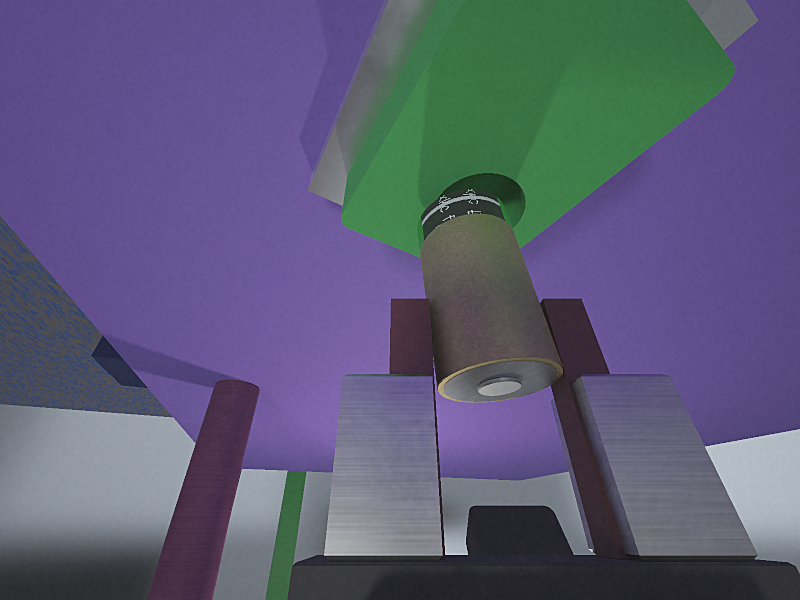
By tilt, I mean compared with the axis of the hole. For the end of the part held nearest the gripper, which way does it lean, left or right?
right
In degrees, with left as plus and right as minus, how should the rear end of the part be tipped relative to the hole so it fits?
+3°
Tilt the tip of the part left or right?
Right
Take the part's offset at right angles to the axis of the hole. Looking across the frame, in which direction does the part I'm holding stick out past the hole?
To the left.
